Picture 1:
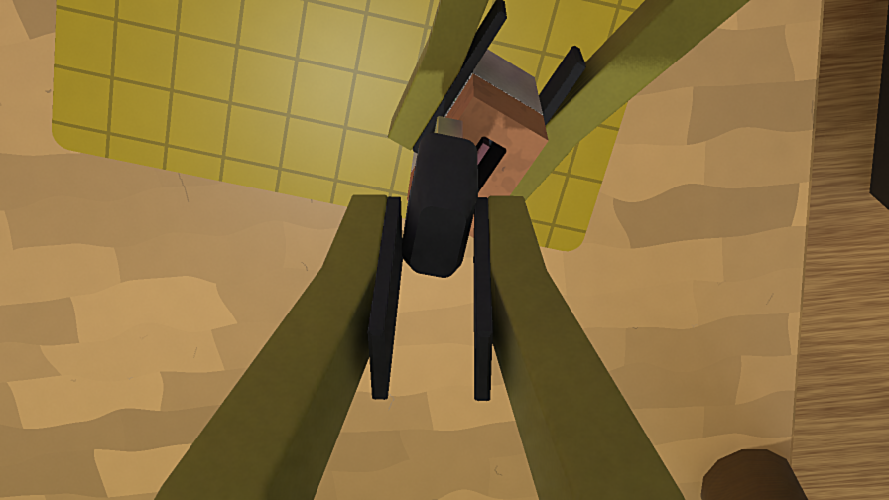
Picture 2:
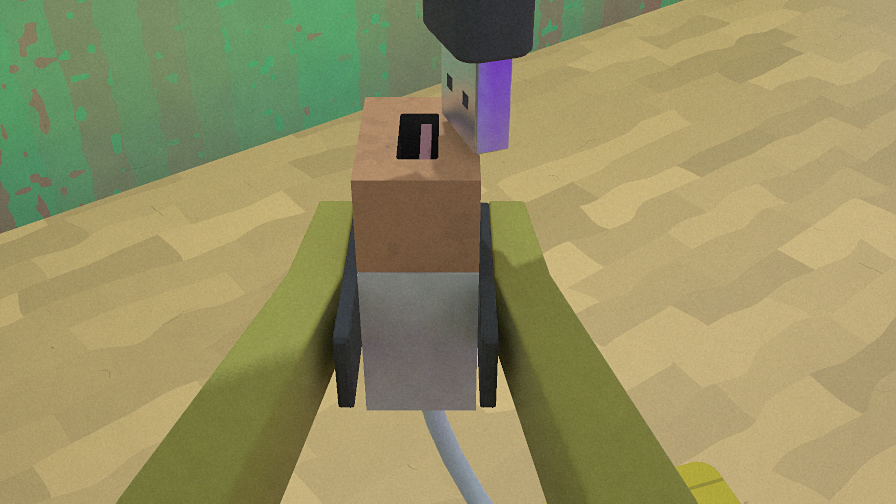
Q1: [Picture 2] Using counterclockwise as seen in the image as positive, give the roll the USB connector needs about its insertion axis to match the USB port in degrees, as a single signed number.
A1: -20

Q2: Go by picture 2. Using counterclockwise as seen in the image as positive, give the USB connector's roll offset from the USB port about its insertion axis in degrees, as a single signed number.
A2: 20

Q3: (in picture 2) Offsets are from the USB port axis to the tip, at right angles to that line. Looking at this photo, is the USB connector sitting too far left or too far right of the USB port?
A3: It's sitting too far right.

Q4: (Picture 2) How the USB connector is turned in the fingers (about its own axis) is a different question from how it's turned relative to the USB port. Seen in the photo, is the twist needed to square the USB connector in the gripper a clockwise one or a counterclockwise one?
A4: It's a counterclockwise twist.

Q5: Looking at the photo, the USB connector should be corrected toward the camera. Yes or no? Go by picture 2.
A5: No

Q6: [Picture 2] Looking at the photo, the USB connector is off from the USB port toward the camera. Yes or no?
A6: Yes

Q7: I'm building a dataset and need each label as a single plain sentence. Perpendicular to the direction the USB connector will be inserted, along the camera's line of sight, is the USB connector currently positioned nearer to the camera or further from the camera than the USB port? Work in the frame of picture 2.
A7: It is positioned nearer to the camera.
